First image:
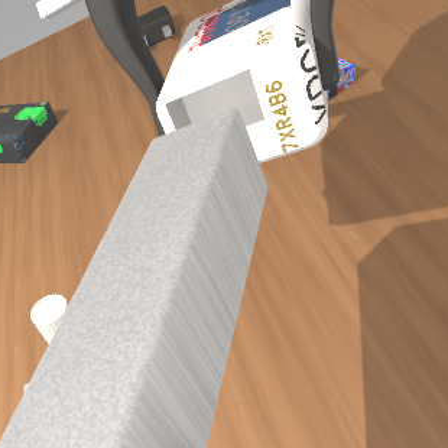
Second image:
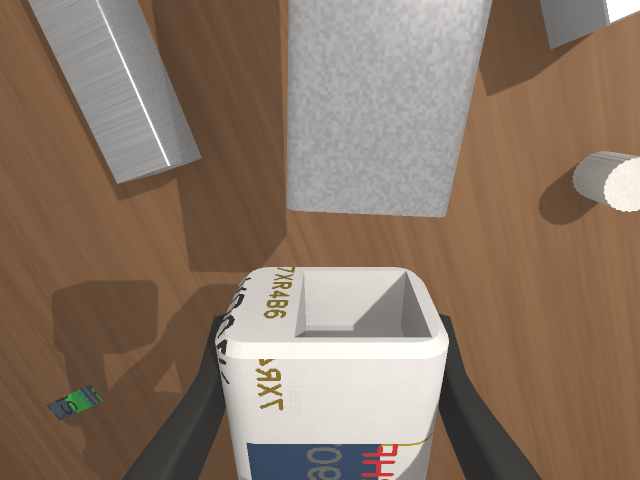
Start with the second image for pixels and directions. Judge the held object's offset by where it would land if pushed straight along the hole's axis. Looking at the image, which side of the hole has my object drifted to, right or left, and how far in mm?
Left, 0.7 mm
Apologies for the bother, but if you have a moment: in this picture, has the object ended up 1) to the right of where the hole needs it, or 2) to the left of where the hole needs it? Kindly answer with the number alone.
2
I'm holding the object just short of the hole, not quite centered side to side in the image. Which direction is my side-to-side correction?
Rightward.
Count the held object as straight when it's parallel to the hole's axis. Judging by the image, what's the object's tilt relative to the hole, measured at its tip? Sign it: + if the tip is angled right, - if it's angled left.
-4°
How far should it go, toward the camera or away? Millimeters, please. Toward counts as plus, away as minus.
-2.3 mm
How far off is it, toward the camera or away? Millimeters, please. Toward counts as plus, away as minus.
+2.3 mm
